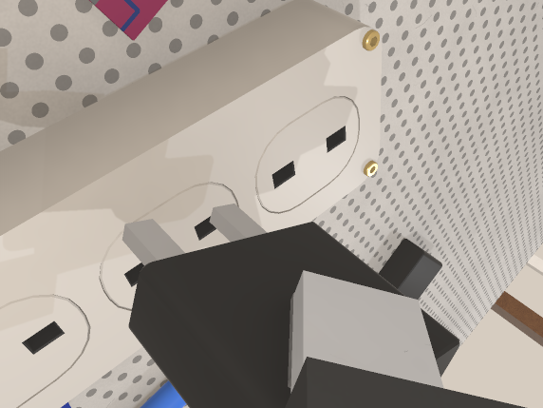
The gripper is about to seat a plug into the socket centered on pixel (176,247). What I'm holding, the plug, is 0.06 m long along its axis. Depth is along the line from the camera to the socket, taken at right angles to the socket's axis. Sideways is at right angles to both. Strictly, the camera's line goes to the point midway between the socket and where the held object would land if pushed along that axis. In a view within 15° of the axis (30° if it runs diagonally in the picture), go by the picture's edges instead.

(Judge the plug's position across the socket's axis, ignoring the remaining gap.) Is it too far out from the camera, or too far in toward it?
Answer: Too far in toward the camera, 25.4 mm.
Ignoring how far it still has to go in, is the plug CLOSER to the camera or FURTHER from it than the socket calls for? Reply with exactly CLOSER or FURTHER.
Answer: CLOSER
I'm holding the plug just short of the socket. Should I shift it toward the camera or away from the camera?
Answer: I should shift it away from the camera.
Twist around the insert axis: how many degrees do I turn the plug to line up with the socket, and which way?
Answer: 29°, counterclockwise
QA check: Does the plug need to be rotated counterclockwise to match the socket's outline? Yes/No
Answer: Yes
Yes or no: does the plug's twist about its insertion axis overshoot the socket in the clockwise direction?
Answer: Yes
